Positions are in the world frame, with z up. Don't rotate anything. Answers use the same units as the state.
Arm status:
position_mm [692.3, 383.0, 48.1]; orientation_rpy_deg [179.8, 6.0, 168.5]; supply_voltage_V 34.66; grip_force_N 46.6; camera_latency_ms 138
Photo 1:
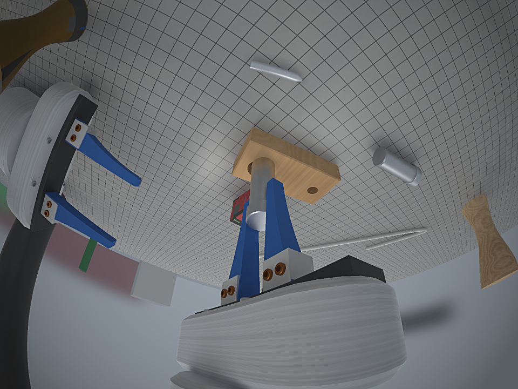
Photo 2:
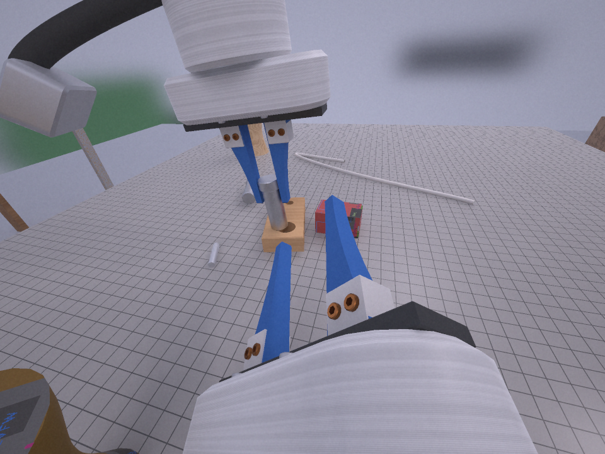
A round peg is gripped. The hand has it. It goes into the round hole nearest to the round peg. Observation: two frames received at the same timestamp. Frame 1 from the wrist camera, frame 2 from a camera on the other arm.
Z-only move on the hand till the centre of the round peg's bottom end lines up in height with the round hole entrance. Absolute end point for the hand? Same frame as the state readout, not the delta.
[692.3, 383.0, 47.1]

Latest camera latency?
138 ms

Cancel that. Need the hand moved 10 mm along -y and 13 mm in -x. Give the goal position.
[679.3, 373.0, 48.1]
